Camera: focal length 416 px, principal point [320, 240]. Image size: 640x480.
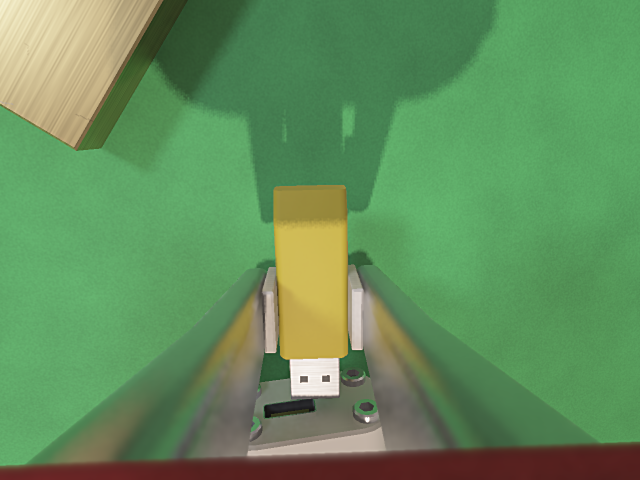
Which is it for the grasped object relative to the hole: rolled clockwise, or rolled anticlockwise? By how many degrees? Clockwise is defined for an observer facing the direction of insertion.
clockwise, 7 deg
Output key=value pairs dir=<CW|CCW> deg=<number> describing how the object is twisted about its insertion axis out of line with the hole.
dir=CW deg=7
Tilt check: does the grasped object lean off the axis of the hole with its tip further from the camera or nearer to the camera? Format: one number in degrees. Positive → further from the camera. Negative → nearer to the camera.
0
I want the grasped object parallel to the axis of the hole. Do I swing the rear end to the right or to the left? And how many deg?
left, 2 deg
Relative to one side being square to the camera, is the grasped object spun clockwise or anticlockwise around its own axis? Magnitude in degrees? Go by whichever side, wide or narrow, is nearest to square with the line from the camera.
0 deg
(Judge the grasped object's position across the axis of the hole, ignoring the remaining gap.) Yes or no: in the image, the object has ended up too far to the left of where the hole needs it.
No
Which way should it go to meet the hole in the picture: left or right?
Left
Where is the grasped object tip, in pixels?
[315, 393]
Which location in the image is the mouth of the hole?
[289, 408]
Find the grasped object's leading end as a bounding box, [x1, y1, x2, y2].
[290, 387, 339, 400]
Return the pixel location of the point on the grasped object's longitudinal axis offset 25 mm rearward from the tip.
[312, 300]
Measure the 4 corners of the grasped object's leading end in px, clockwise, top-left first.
[291, 389], [338, 387], [339, 398], [290, 400]
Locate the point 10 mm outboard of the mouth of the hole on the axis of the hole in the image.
[286, 373]
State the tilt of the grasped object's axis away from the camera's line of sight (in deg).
55 deg
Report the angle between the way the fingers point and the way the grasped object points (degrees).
90 deg
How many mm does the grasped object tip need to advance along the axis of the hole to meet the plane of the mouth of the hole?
3.7 mm
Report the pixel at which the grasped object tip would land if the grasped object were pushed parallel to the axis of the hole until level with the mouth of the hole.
[316, 406]
